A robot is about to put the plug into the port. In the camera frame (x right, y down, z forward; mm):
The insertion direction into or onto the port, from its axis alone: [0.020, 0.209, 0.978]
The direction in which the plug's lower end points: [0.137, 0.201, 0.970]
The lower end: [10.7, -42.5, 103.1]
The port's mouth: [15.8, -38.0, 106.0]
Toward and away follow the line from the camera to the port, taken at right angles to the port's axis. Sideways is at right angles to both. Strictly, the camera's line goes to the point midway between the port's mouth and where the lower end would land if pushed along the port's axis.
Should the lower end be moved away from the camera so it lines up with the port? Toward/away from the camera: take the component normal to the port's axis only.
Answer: no
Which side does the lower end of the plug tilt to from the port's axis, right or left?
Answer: right
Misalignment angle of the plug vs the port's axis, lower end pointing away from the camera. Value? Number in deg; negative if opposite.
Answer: +2
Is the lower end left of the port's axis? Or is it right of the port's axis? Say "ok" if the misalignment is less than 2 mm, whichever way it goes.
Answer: left
